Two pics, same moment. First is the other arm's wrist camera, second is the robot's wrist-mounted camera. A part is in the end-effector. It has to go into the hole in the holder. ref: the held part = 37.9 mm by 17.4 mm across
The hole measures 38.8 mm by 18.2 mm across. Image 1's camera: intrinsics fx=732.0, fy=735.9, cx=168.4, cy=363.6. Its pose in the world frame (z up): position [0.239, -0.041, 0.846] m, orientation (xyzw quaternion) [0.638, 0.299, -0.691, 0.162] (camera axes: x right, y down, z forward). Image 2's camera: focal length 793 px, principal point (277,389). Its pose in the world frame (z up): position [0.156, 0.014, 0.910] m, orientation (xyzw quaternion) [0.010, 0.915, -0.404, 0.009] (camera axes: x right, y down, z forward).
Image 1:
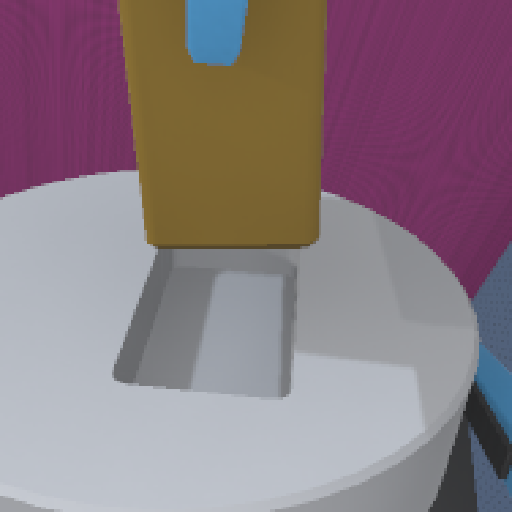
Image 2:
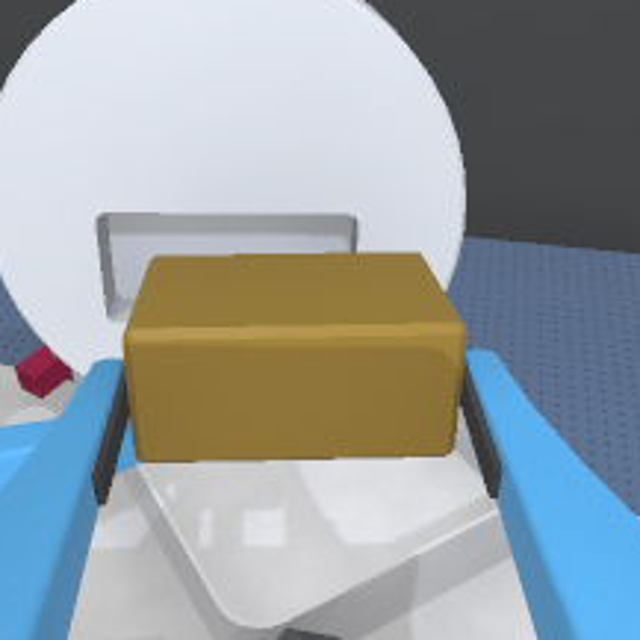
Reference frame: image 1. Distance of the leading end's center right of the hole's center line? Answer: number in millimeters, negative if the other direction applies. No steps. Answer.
2.2

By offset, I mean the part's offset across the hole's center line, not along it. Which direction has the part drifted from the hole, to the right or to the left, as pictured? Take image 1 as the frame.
It has drifted to the right.

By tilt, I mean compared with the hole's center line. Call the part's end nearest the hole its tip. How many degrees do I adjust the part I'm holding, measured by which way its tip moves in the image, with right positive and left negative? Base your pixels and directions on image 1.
-5°

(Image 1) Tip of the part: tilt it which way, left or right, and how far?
5° to the left

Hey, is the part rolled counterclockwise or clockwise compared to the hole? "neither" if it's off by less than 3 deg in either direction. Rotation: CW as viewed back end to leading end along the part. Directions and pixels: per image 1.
neither

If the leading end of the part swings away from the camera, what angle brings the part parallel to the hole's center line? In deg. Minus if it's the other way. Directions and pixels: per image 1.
1

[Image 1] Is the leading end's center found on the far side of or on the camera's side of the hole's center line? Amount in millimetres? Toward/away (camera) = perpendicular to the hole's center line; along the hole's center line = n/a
Far side, 8.6 mm

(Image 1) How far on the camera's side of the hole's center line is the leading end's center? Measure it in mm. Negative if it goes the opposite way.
-8.6

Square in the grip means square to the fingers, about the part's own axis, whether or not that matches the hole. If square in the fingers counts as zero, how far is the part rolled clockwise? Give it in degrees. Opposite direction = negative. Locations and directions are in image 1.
1

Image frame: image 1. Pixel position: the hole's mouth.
(220,288)

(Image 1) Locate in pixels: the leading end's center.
(244,179)

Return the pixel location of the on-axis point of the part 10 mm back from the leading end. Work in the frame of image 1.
(241,93)

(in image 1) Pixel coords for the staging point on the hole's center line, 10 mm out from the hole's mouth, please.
(223,210)

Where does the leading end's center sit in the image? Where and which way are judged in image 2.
(286,309)

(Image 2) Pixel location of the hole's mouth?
(228,270)

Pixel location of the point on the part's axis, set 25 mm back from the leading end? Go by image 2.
(294,392)

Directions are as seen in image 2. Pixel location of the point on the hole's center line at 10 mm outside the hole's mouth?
(225,300)

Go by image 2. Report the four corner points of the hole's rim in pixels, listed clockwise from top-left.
(93,212), (359,214), (352,324), (107,323)

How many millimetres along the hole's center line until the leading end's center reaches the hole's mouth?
10.0 mm

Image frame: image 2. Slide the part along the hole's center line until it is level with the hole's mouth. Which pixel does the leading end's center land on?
(285,280)

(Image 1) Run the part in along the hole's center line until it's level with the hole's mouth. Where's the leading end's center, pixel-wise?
(239,253)

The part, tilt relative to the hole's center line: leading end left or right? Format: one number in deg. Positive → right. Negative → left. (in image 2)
-1
